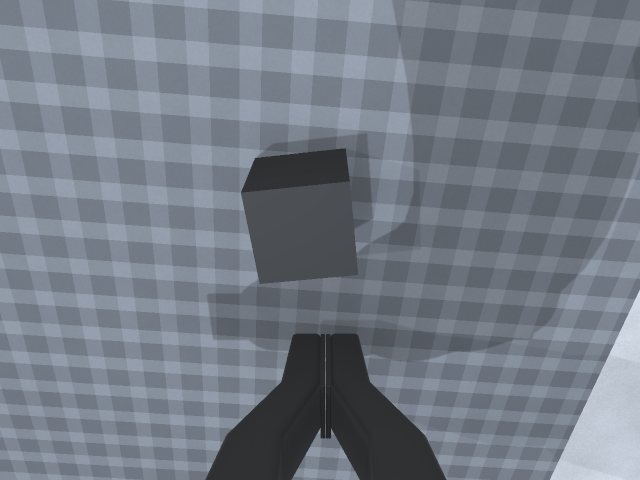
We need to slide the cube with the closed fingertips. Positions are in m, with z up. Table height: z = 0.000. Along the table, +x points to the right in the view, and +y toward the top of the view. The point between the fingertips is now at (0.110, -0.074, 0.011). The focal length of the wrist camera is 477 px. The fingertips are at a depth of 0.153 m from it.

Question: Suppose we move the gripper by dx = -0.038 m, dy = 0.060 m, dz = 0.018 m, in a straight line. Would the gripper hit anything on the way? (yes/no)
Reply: yes

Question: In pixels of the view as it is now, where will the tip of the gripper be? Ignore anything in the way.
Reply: (159, 213)

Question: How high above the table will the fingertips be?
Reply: 0.029 m

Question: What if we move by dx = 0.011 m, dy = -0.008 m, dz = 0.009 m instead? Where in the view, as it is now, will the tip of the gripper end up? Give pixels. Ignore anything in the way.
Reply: (359, 398)

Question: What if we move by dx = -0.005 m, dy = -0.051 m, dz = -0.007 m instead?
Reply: (312, 448)

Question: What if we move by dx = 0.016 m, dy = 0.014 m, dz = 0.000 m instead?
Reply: (378, 324)
